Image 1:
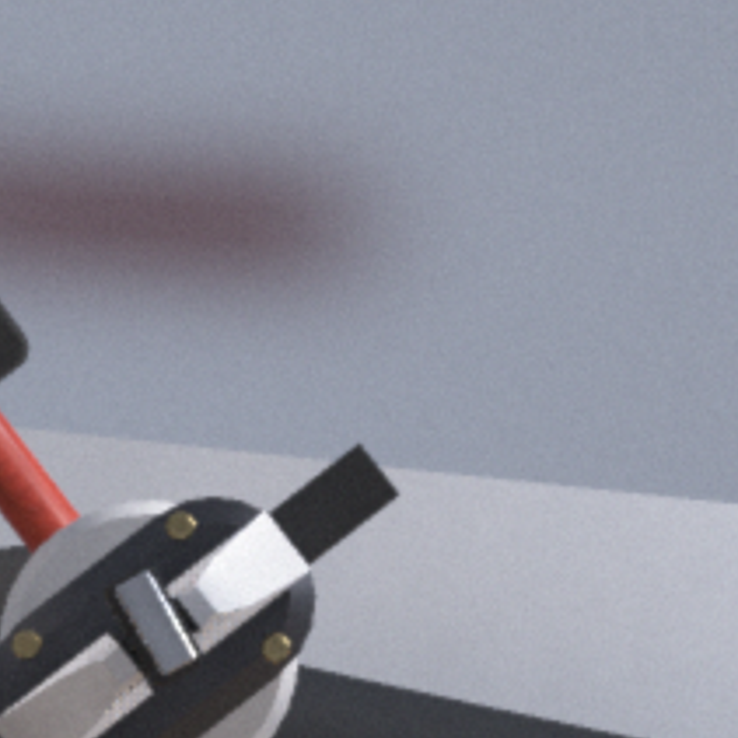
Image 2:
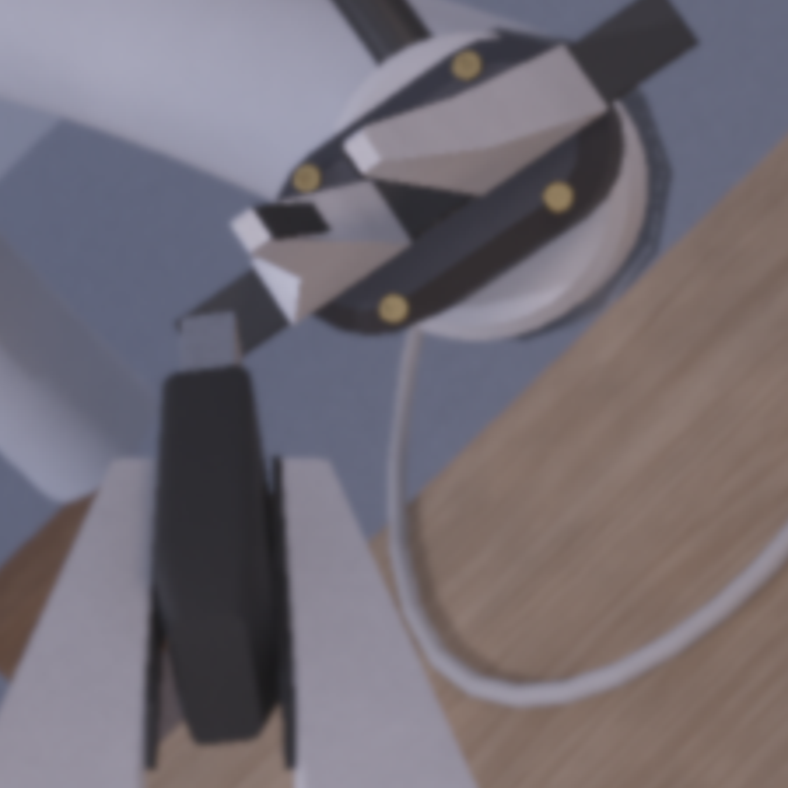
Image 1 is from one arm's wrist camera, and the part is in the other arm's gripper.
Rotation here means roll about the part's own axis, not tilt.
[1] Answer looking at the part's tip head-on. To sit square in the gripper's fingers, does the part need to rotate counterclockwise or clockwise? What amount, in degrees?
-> Counterclockwise, 8.4°

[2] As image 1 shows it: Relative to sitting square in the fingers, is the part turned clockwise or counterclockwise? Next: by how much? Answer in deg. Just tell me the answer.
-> Clockwise, 8.4°

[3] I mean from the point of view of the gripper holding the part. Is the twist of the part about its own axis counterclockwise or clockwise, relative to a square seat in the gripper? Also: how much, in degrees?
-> Counterclockwise, 8.4°
